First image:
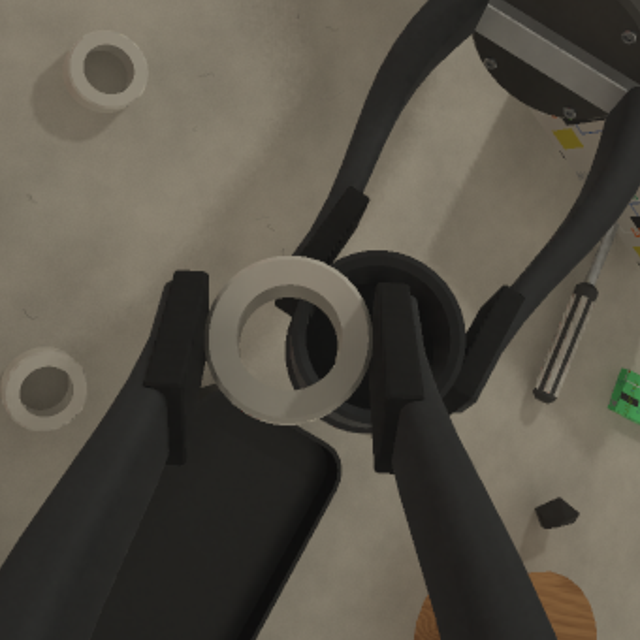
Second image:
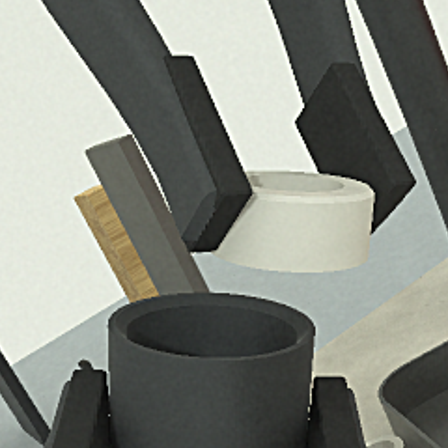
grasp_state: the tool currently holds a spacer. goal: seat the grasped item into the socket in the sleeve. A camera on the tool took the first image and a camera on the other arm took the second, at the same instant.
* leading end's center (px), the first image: (288, 345)
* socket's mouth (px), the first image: (379, 335)
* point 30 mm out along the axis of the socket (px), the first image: (396, 315)
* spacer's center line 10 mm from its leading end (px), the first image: (289, 339)
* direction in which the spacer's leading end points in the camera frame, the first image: [-0.10, 0.24, 0.97]
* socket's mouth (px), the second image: (212, 322)
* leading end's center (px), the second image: (288, 251)
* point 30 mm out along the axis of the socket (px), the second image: (216, 176)
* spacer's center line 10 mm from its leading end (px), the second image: (291, 205)
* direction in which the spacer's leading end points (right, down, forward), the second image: [-0.05, 0.93, 0.37]
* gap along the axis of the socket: 12.0 mm
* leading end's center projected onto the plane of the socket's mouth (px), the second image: (285, 302)
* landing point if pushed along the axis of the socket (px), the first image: (288, 351)

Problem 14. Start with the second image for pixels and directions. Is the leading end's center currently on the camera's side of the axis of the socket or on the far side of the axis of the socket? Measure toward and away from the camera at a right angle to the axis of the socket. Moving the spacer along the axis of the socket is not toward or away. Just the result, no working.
far side

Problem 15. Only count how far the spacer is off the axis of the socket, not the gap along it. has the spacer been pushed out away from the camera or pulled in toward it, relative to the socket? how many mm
pushed out away from the camera, 16.1 mm

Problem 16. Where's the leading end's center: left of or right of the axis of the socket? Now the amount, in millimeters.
right, 15.5 mm

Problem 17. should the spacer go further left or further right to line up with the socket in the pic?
further left
